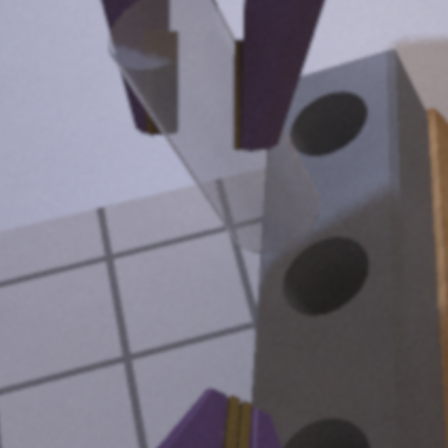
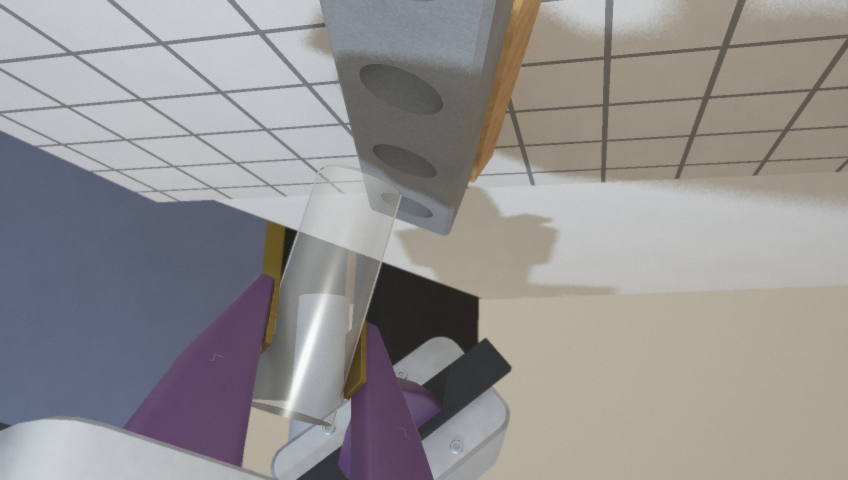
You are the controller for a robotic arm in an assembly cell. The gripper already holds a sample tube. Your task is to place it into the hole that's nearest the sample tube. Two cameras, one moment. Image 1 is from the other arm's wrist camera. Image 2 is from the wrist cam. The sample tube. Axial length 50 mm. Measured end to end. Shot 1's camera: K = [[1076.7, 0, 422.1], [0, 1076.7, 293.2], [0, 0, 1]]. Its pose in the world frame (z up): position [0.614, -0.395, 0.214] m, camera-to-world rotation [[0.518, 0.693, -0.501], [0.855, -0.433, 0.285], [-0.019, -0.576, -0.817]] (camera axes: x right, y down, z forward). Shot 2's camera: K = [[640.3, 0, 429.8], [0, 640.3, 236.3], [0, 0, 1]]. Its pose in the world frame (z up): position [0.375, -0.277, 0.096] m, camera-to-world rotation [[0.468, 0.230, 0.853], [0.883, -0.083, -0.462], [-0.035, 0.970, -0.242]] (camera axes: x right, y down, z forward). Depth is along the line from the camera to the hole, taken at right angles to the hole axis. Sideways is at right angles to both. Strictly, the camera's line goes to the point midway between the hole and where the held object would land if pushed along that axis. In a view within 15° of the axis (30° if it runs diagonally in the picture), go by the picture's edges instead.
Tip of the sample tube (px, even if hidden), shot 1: (276, 217)
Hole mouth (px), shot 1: (325, 275)
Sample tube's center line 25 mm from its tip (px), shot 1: (225, 132)
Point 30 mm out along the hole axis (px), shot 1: (261, 189)
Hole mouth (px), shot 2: (401, 90)
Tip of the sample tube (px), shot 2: (361, 180)
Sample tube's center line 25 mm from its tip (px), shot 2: (325, 291)
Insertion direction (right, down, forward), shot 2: [0.35, -0.91, 0.23]
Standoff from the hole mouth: 22 mm
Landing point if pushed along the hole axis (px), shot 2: (398, 91)
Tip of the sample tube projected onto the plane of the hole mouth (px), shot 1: (323, 279)
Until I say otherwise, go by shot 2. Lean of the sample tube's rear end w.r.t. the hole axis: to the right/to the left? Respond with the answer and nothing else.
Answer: Right
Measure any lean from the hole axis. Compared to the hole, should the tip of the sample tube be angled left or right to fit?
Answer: Right.
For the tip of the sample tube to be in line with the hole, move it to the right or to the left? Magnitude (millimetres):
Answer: 0 mm
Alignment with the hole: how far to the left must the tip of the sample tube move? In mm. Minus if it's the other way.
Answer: 0
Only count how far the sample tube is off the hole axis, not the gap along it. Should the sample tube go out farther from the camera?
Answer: No
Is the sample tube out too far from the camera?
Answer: Yes
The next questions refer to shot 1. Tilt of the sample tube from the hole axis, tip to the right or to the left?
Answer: Left
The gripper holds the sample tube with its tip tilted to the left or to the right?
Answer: The tip is tilted to the left.
